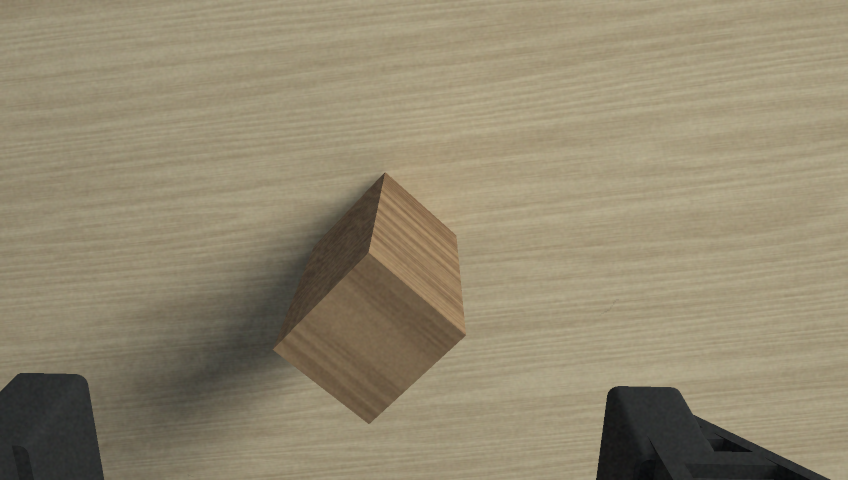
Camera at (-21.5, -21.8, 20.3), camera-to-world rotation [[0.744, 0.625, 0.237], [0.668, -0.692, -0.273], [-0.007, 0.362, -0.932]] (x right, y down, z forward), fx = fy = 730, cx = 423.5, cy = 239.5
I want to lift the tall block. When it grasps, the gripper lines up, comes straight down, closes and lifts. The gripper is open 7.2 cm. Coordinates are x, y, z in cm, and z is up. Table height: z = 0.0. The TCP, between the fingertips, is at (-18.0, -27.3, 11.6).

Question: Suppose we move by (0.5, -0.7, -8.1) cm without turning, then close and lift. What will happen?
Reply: It's held firmly, and lifts cleanly.

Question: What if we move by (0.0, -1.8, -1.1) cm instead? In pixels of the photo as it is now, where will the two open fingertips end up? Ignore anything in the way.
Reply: (65, 460) and (503, 470)

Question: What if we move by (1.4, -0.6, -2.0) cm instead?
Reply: (193, 429) and (604, 438)
